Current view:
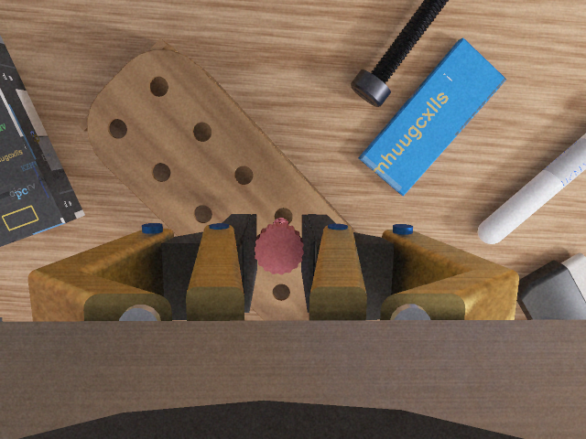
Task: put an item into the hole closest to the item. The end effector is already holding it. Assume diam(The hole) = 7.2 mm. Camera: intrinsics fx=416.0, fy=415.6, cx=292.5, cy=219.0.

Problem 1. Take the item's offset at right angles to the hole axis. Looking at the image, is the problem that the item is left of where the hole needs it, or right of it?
It's left of it.
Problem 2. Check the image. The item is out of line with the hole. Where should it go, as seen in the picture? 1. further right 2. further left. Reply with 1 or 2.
1
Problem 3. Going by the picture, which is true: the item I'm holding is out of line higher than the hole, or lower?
lower
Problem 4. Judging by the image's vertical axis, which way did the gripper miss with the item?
Down
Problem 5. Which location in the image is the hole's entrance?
[283, 216]
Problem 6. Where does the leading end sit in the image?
[280, 225]
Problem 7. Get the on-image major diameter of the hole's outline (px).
18 px
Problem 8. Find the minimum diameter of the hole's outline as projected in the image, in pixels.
18 px
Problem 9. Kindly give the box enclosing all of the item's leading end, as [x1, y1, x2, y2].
[272, 217, 288, 233]
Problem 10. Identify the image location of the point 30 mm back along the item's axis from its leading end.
[279, 247]
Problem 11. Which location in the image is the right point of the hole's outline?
[292, 216]
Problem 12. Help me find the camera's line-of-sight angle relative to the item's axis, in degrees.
13°
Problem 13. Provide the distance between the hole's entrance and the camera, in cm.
16.3 cm
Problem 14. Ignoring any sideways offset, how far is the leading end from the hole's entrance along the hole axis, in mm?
Can't tell exactly when looking along the axis: about 3 to 21 mm. A look from the side would help.
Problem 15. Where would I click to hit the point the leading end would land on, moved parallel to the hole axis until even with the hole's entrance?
[281, 218]
